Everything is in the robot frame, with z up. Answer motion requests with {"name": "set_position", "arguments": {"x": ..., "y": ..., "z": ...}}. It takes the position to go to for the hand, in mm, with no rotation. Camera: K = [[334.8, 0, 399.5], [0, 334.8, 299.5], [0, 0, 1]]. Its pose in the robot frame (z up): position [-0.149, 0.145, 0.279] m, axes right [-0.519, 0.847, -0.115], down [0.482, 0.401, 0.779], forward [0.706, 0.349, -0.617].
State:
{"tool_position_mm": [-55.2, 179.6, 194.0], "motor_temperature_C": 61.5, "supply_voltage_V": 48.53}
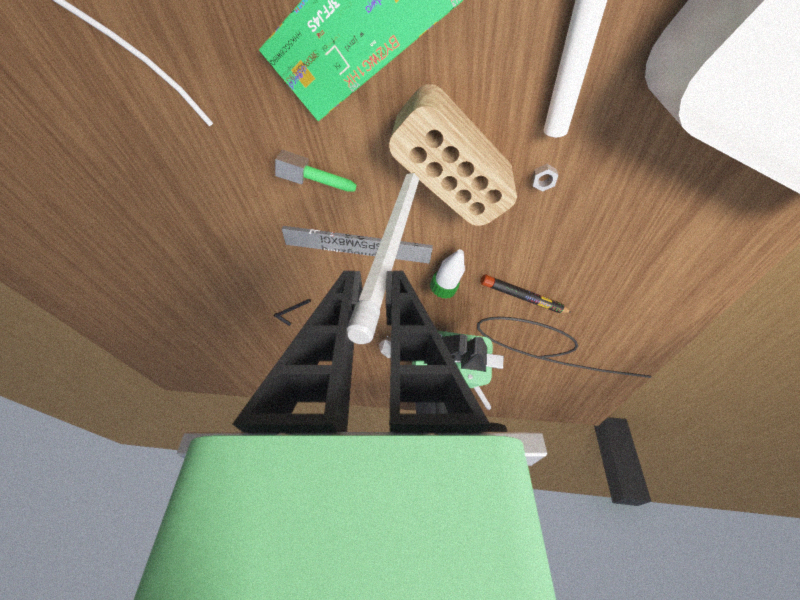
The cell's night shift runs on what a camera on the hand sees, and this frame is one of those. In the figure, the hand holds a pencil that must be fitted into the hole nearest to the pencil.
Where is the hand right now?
[-55.2, 179.6, 194.0]
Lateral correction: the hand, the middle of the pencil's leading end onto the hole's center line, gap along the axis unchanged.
{"name": "set_position", "arguments": {"x": -53.3, "y": 181.2, "z": 194.0}}
